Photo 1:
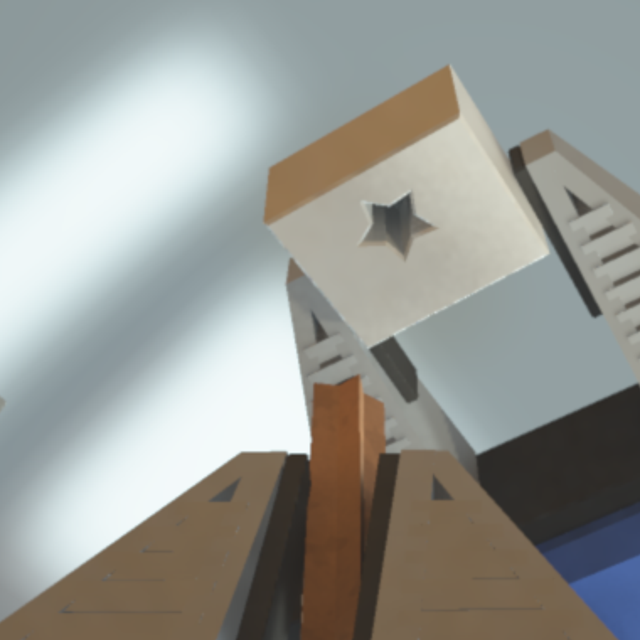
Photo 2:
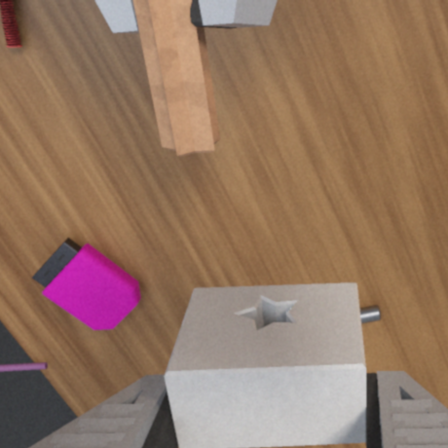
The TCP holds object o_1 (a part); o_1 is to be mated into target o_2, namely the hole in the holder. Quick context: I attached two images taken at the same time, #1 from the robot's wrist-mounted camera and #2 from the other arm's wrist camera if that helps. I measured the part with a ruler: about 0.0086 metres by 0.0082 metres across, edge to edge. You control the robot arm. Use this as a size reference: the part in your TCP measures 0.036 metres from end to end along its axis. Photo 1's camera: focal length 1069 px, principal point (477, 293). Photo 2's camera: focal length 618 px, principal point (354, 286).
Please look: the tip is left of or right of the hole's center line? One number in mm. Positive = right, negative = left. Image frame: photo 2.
-8.7
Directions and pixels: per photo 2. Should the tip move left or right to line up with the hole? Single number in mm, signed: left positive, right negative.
-8.7
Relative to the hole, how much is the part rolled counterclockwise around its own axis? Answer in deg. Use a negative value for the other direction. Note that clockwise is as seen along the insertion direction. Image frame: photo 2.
-1
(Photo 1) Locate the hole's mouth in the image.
(394, 225)
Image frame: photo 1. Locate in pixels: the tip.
(344, 398)
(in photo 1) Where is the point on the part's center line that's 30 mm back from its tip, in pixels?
(342, 613)
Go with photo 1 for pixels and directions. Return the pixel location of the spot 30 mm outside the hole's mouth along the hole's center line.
(406, 364)
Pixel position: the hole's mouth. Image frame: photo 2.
(268, 312)
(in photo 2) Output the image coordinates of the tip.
(193, 148)
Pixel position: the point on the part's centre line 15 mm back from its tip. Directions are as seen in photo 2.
(175, 41)
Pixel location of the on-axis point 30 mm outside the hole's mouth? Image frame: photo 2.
(252, 143)
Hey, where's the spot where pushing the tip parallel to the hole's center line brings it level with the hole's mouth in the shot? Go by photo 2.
(217, 316)
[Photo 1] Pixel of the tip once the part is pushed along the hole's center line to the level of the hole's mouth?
(343, 258)
